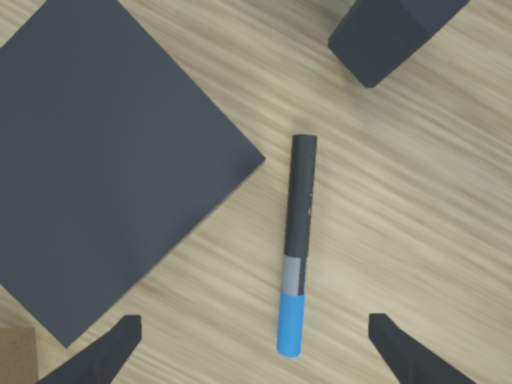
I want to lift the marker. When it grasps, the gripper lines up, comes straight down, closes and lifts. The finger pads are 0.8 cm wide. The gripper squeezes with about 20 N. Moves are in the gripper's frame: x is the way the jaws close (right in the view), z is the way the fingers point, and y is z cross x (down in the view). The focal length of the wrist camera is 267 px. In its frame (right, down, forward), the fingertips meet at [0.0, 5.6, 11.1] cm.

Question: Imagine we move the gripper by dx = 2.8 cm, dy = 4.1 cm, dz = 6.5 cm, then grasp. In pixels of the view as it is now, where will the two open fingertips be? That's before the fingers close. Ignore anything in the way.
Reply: [228, 331] and [369, 331]

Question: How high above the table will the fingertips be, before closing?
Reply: 0.6 cm

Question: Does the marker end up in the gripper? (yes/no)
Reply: yes
